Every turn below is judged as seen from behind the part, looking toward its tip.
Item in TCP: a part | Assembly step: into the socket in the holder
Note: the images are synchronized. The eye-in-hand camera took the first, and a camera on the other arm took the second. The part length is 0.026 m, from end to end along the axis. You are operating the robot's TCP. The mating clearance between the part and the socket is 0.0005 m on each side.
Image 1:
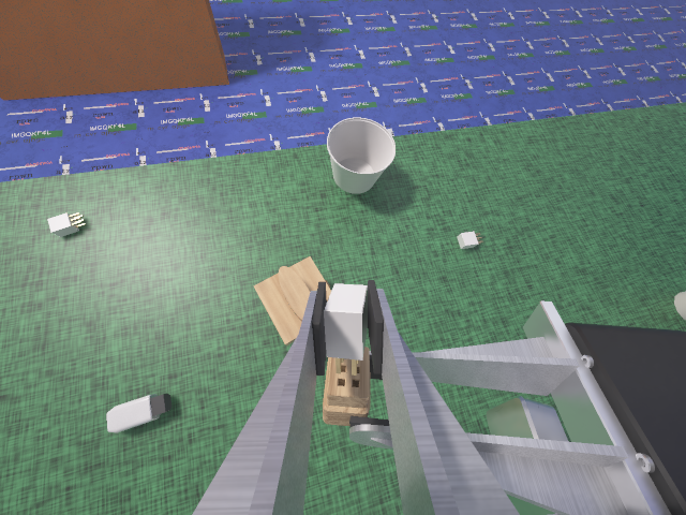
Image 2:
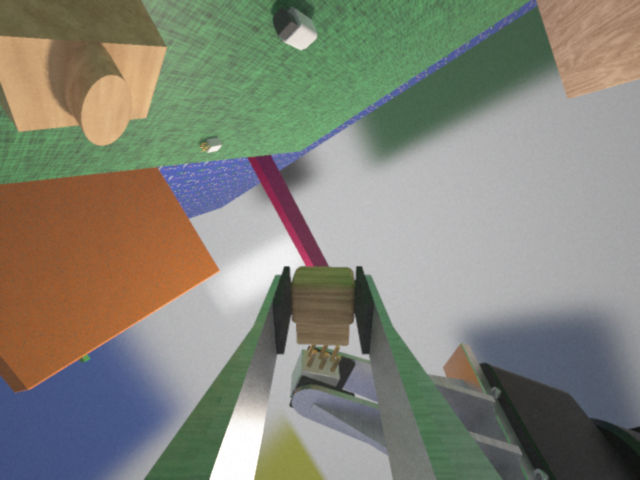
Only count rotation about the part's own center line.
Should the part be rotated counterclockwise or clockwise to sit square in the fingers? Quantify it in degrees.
counterclockwise, 9.8°
